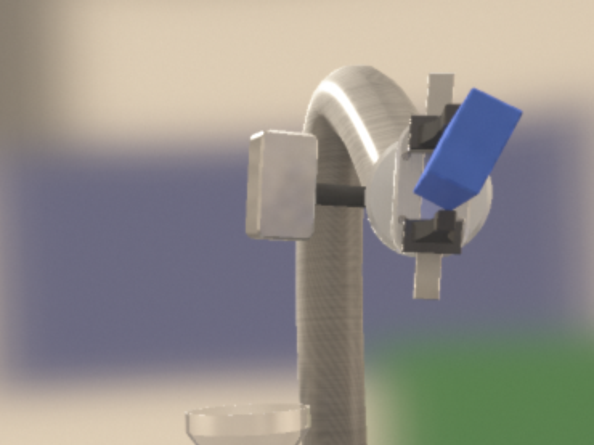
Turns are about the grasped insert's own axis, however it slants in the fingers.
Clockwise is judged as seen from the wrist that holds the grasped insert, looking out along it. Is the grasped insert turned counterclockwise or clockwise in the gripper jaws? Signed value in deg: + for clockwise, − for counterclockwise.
-24.6
